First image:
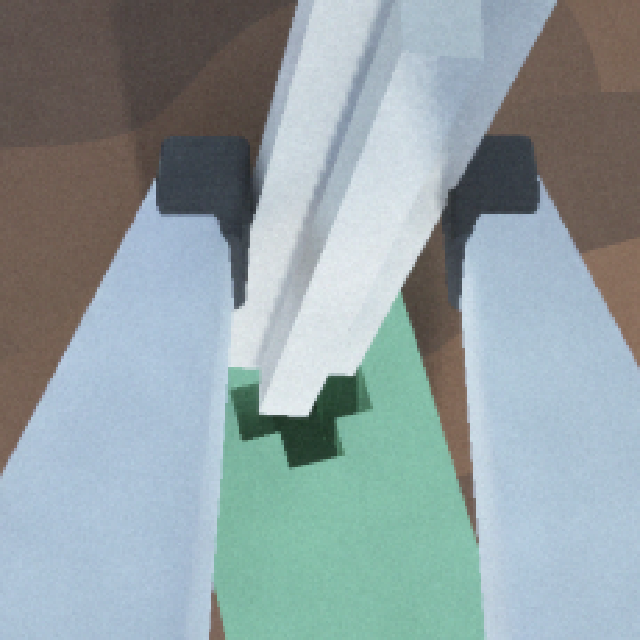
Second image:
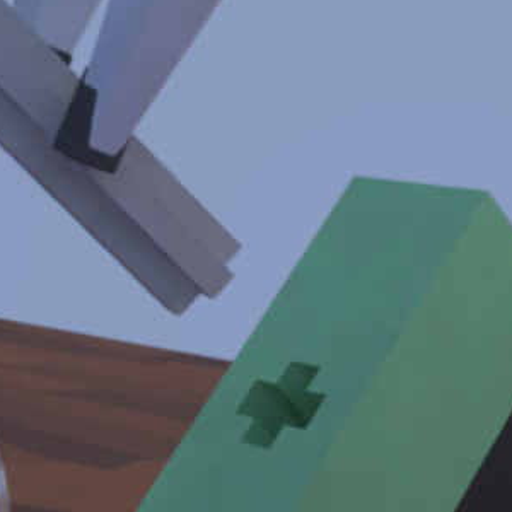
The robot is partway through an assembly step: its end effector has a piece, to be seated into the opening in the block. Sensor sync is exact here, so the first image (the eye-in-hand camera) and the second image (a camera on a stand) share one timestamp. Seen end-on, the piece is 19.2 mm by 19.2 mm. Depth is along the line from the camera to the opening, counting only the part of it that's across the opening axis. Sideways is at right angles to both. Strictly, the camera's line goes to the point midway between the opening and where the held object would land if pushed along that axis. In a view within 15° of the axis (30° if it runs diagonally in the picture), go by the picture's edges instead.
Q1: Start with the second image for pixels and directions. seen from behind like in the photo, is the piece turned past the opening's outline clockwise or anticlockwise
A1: clockwise
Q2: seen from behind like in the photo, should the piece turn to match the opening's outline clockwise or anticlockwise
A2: anticlockwise
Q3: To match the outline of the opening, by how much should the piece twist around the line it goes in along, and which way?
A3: Anticlockwise, 14.7°.
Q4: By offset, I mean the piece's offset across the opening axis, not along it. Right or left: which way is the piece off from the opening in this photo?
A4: It's off to the right.
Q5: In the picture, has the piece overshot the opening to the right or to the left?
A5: It has overshot to the right.
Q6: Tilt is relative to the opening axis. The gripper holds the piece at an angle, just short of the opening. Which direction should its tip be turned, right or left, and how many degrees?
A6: Left, 3.2 degrees
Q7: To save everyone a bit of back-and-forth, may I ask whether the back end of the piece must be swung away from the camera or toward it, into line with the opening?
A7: Toward
